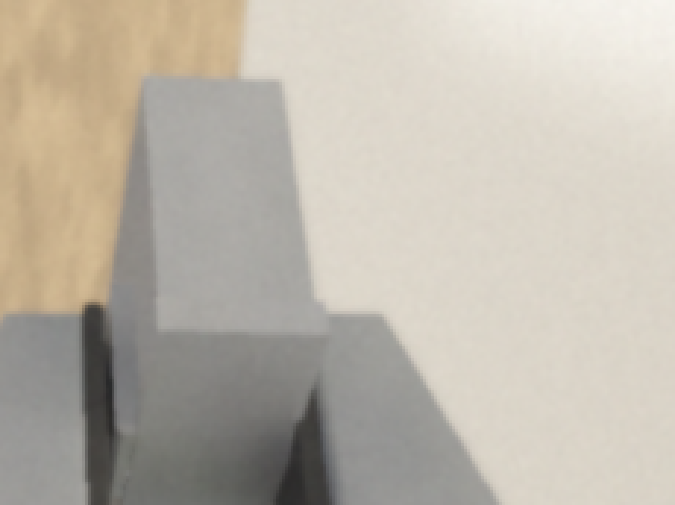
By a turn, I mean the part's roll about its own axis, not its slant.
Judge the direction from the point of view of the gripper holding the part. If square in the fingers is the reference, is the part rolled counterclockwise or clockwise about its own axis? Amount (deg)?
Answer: Clockwise, 4°
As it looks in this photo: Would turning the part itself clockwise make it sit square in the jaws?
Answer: No
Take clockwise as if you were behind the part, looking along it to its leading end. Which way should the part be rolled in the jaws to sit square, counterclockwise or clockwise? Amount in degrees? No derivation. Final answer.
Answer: Counterclockwise, 4°
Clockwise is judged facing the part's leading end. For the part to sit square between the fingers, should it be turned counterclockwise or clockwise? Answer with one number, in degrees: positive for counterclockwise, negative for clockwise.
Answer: -4
